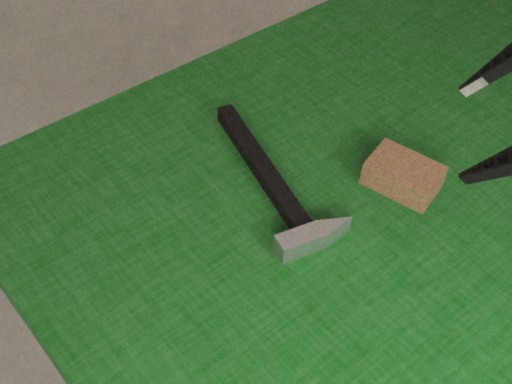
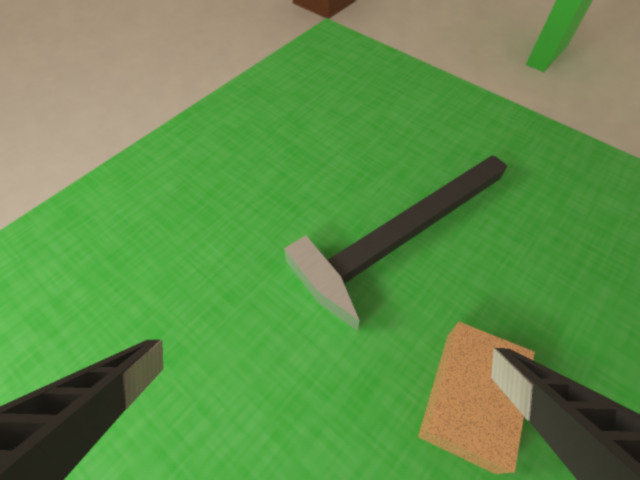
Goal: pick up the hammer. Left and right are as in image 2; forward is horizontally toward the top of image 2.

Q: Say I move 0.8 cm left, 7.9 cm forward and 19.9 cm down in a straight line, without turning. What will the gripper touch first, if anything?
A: The table
